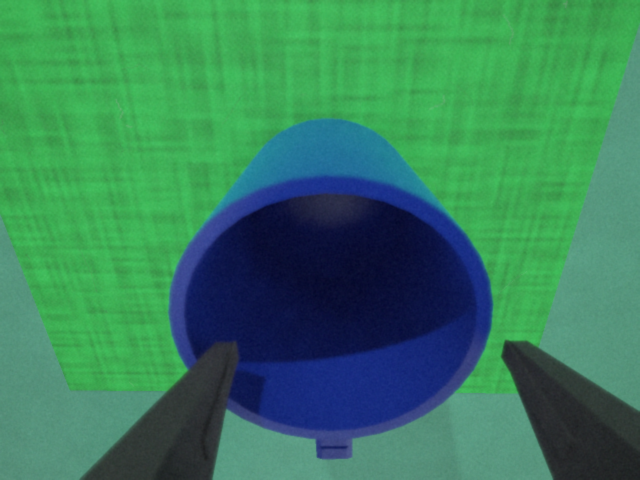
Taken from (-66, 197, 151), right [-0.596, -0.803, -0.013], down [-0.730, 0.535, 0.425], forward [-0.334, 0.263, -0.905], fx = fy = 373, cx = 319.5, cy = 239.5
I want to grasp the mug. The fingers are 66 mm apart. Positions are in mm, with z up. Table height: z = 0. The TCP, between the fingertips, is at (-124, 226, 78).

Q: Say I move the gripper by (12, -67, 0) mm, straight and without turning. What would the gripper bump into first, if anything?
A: The mug

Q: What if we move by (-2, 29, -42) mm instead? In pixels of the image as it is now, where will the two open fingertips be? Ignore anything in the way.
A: (208, 311) and (384, 309)

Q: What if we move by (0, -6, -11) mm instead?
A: (263, 311) and (507, 309)

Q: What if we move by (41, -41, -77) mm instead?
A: (289, 87) and (467, 83)

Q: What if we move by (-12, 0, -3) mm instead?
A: (270, 370) and (517, 368)

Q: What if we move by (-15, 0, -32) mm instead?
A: (286, 312) and (480, 310)

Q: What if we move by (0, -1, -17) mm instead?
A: (251, 308) and (479, 306)
